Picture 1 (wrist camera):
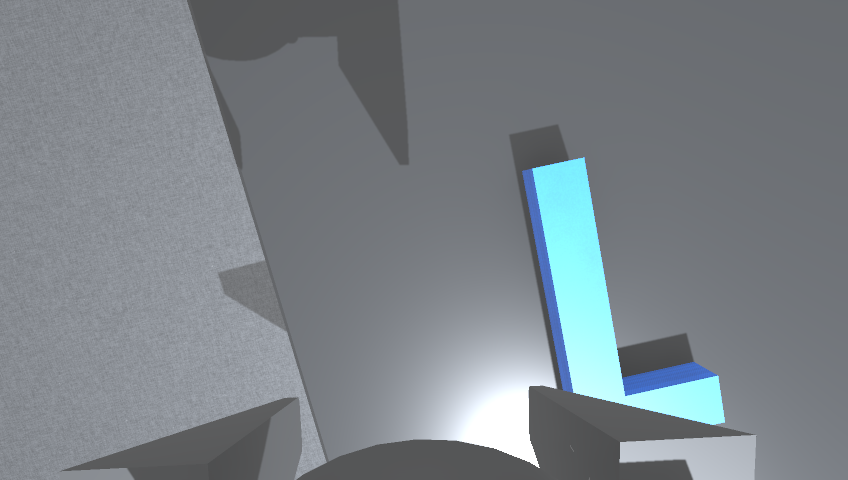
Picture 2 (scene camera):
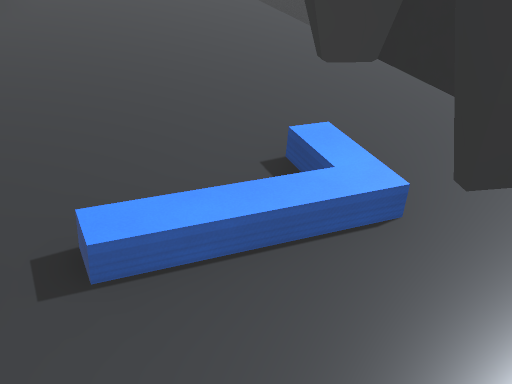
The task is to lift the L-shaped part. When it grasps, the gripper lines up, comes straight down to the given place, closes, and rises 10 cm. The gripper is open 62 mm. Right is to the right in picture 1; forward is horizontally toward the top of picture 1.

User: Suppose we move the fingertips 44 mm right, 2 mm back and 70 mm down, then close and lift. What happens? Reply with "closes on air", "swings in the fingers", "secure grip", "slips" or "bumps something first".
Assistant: bumps something first

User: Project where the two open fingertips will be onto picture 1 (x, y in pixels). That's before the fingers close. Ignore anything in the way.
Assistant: (443, 342) and (583, 336)

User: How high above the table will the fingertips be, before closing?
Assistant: 11 mm

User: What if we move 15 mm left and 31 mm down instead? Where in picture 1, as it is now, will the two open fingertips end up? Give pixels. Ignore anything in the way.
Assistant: (280, 375) and (461, 367)

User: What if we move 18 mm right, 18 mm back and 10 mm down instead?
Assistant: (372, 462) and (577, 451)

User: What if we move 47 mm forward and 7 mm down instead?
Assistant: (302, 246) and (525, 238)

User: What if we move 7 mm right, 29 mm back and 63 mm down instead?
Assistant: (355, 410) and (501, 402)
